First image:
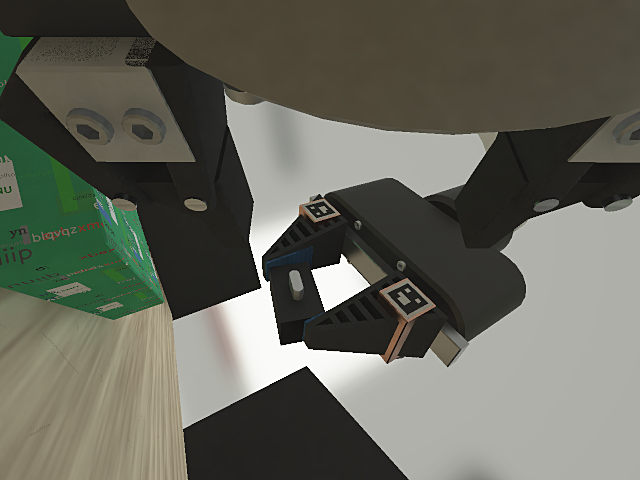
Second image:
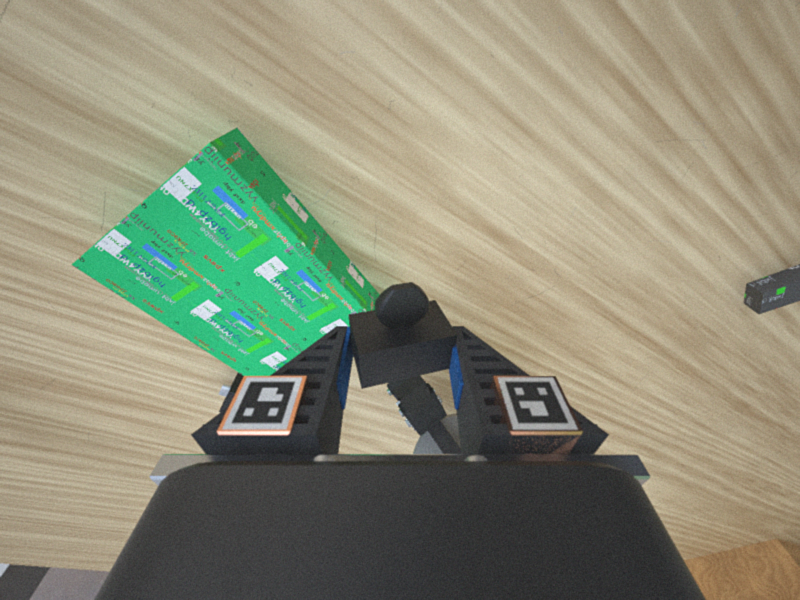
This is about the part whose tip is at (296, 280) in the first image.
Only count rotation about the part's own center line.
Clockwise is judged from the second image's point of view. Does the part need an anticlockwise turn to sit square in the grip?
no
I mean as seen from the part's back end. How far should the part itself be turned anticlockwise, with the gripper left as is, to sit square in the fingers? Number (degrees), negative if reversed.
-17.0
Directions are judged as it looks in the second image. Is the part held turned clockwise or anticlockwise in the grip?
anticlockwise
